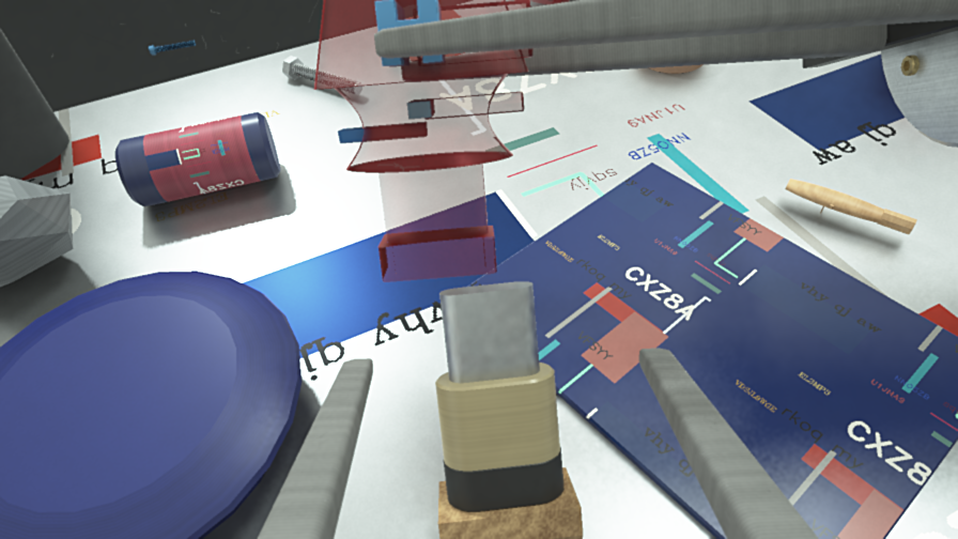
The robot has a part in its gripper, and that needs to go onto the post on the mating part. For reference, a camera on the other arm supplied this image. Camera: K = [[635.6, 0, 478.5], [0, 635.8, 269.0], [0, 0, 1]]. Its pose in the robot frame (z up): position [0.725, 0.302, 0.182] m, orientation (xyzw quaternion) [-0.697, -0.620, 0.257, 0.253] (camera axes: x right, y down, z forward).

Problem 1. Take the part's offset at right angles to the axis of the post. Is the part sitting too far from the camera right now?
Yes
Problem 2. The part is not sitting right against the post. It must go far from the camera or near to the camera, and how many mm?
Near to the camera, by 10 mm.
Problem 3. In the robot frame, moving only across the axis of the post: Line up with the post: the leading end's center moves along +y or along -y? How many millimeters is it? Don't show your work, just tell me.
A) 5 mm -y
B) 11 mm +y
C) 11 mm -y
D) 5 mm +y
B
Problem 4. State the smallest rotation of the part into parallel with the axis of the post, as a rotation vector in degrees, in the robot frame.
[0, -7, 0]
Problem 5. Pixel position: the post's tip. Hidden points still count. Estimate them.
[486, 288]
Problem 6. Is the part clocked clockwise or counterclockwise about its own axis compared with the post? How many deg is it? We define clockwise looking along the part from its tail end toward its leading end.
3 degrees clockwise
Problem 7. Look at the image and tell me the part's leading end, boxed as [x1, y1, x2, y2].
[382, 257, 497, 283]
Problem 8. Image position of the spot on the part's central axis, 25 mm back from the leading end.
[430, 171]
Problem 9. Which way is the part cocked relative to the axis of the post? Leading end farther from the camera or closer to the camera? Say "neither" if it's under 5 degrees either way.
farther
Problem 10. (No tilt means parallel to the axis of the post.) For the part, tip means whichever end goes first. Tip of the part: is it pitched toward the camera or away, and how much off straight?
Away, 7°
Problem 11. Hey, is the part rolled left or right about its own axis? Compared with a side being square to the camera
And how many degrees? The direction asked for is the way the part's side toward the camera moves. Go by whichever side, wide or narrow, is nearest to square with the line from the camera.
4 degrees left
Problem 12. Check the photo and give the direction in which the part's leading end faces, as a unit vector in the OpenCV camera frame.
[0.08, 0.95, 0.30]
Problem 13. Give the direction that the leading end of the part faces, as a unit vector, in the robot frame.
[0.51, -0.01, -0.86]
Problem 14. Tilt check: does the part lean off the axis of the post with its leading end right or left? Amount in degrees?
1 degree left
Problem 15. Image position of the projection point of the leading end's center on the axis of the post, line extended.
[484, 272]
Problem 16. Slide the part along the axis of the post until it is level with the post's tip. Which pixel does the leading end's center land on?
[442, 285]
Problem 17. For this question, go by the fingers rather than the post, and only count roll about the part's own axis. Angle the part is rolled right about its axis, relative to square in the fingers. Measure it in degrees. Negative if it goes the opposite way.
0
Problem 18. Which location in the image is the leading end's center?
[440, 270]
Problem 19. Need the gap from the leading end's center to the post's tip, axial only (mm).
4
